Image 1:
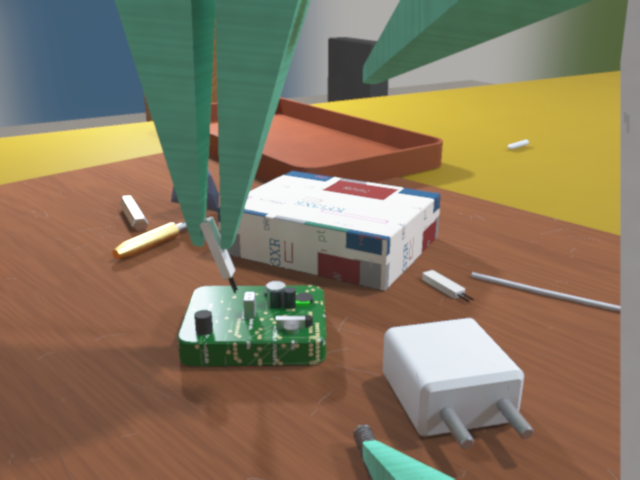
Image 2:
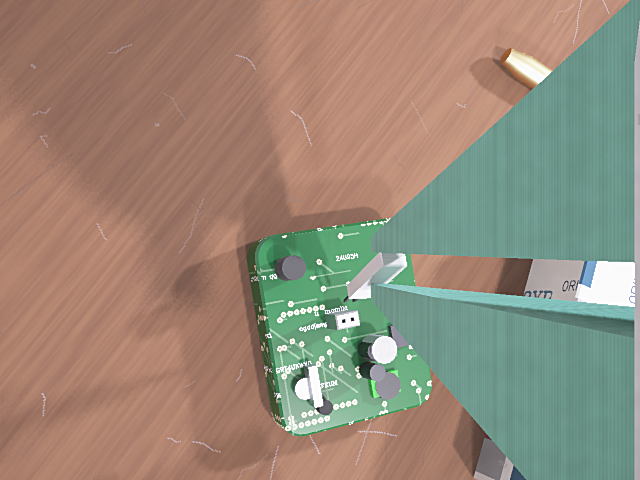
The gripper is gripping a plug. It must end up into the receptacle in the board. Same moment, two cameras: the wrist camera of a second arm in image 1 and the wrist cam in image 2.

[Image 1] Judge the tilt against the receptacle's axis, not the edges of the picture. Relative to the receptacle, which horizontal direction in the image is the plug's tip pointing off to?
Right
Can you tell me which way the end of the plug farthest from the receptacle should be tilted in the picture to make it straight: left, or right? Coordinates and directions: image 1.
Right
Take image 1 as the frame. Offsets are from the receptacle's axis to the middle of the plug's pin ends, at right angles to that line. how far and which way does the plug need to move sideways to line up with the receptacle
5.0 mm right
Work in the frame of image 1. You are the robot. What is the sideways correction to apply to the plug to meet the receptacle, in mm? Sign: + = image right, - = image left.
+5.0 mm
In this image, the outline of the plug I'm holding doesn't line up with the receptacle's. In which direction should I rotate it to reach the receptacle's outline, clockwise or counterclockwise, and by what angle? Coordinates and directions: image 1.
Counterclockwise, 8.3°.
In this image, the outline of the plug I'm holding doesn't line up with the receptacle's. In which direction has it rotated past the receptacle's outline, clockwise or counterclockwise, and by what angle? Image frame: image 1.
Clockwise, 8.3°.
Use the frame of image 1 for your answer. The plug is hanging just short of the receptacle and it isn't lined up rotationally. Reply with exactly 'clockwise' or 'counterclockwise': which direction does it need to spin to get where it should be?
counterclockwise
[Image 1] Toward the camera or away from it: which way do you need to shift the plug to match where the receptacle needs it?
Toward
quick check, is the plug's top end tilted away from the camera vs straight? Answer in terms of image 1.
yes
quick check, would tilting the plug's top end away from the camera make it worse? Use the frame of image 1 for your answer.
yes
